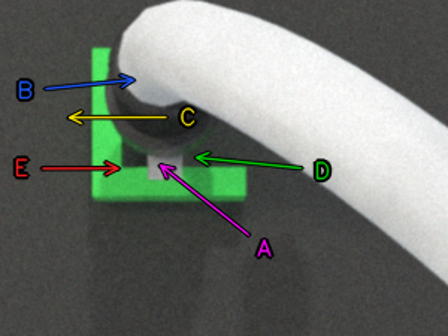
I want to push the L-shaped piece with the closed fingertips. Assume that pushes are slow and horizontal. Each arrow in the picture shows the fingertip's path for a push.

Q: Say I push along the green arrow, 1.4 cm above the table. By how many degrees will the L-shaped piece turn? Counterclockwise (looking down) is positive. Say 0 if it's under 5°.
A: 0
